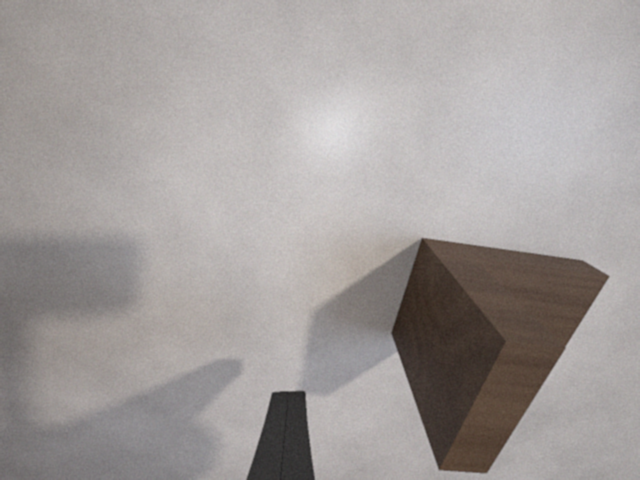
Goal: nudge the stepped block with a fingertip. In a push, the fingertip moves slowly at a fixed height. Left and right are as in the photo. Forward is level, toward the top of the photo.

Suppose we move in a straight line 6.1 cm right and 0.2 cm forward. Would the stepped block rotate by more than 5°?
Yes.

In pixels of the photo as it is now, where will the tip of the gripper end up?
(453, 390)

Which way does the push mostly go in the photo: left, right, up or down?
right

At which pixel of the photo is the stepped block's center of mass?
(478, 323)
